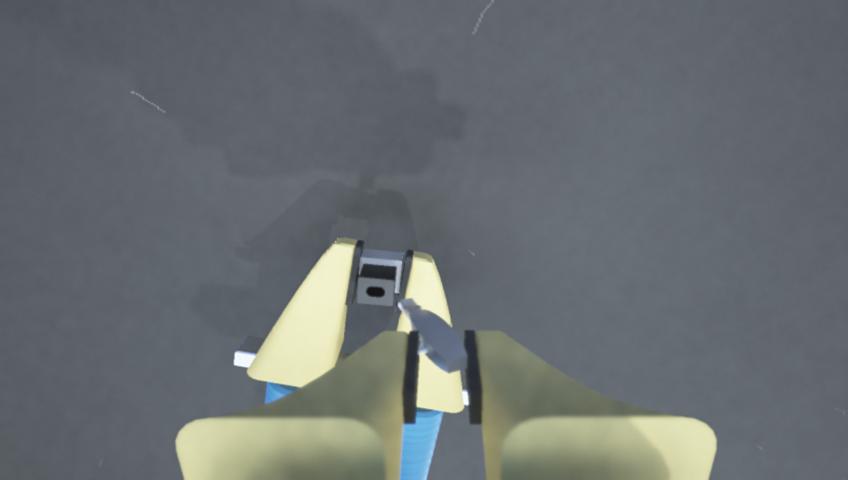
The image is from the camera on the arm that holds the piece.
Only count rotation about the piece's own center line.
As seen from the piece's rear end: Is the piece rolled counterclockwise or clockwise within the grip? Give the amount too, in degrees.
Counterclockwise, 8°
